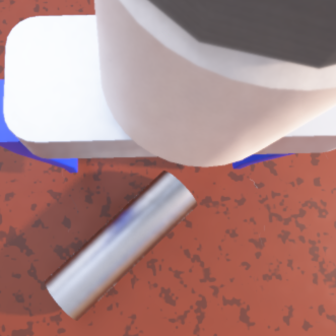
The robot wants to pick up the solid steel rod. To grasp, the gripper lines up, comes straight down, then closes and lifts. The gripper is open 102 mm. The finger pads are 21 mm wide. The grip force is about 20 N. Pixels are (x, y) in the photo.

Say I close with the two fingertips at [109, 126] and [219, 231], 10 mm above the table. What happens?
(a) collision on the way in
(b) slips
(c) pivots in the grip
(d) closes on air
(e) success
c
